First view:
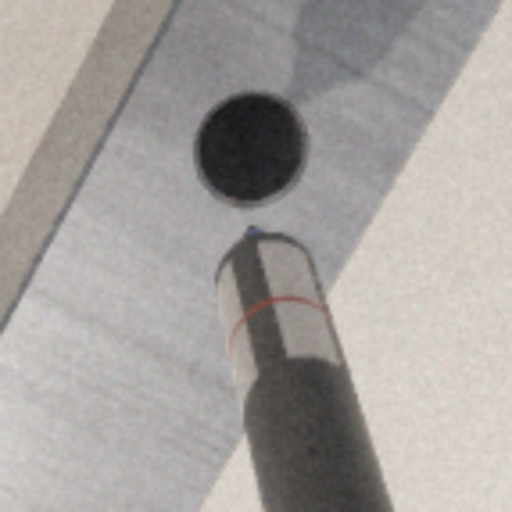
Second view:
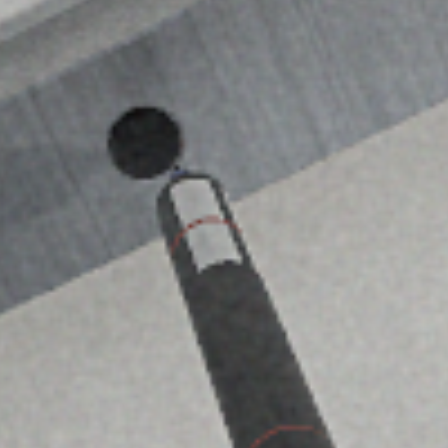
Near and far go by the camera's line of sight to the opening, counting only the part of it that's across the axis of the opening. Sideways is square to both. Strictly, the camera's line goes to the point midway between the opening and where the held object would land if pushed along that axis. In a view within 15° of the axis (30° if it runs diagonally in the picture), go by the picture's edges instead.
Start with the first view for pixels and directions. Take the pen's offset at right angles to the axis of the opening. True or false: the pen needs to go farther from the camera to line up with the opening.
False
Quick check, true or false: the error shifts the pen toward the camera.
False
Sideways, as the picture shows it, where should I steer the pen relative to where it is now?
Further right
